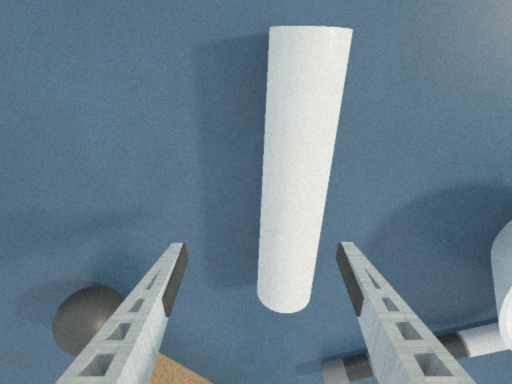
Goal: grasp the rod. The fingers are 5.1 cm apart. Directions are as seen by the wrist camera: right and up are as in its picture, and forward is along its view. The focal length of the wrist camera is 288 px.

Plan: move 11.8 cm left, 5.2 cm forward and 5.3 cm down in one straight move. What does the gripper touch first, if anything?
Nothing
